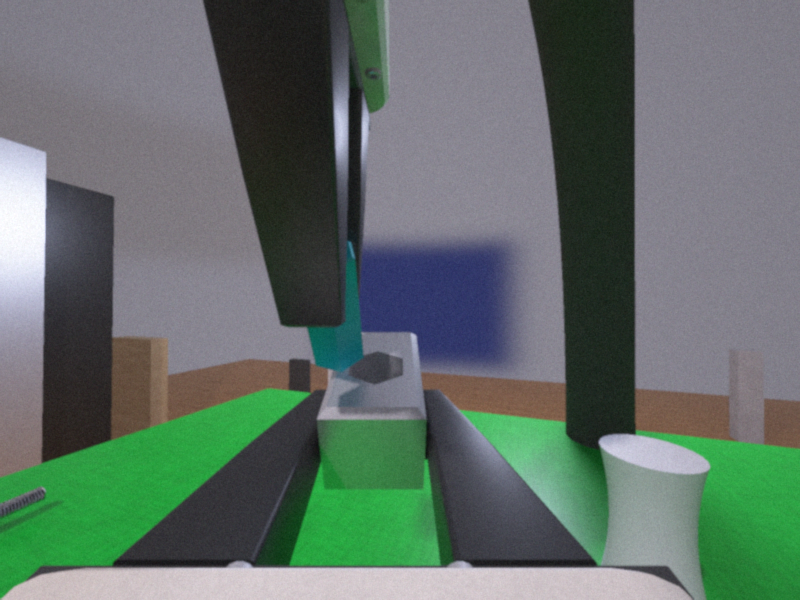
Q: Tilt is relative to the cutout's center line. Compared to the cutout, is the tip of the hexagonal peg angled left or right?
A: Right.
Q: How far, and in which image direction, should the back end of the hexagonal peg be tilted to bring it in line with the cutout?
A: 2° to the right
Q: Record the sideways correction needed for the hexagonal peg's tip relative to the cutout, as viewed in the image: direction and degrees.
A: Left, 2°
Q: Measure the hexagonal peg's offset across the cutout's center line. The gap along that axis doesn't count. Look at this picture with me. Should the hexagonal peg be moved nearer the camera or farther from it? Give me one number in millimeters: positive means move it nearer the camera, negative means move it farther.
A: +3 mm
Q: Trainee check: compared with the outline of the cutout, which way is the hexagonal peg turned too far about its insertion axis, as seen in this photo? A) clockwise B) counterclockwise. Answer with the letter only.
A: B
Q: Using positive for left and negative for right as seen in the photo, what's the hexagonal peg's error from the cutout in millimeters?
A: +13 mm
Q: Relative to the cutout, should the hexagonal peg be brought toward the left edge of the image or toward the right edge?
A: It should be brought toward the right edge.
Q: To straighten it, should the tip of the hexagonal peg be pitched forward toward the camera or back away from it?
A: The tip should be pitched forward toward the camera.
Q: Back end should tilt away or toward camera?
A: away
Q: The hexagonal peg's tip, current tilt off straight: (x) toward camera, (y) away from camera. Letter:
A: y
